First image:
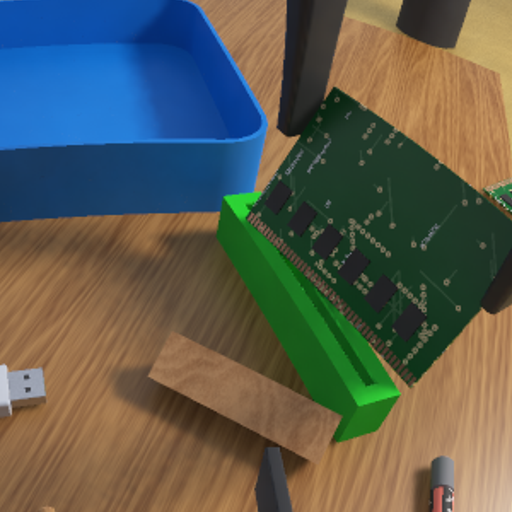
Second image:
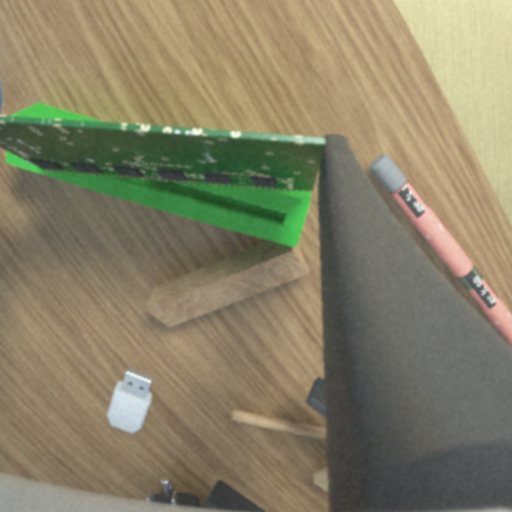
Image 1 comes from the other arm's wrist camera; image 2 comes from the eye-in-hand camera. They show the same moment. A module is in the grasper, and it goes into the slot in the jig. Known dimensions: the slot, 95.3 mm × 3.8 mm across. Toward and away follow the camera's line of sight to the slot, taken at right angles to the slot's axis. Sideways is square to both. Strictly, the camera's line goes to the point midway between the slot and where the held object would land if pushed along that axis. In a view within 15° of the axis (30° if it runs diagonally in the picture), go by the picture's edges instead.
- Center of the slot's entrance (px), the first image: [304, 281]
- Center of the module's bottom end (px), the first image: [323, 294]
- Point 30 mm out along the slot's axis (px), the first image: [326, 217]
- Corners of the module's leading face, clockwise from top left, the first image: [248, 221], [250, 222], [407, 383], [405, 383]
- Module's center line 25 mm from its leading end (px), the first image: [364, 240]
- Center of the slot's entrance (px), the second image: [147, 181]
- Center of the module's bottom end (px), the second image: [172, 179]
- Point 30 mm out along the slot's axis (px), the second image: [120, 215]
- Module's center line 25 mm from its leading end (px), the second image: [154, 162]
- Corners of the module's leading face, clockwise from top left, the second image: [51, 167], [305, 187], [305, 191], [50, 171]
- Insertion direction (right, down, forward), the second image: [-0.09, -0.31, 0.95]
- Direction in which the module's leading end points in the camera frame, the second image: [-0.13, 0.20, 0.97]
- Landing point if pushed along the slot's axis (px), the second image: [172, 178]
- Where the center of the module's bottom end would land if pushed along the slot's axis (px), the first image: [322, 295]
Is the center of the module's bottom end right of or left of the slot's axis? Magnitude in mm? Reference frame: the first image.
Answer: 8 mm right
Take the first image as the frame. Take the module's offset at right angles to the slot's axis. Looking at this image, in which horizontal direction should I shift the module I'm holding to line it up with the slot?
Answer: To the left.
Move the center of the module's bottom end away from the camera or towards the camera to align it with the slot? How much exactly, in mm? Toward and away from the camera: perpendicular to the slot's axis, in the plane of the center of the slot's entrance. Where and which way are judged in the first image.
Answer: 4 mm away
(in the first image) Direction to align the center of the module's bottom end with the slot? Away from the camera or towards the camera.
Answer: Away
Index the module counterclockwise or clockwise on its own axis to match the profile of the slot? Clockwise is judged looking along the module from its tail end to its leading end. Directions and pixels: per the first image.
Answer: Clockwise
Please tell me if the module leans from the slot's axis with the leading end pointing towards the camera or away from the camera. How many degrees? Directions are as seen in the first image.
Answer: 25° towards
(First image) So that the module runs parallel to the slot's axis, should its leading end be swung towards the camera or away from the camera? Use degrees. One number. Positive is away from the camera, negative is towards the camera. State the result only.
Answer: 25
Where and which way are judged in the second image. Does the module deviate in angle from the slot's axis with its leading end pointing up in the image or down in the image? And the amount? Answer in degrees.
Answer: 29° down
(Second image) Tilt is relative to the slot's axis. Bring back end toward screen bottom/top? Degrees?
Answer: Toward screen bottom, 29°
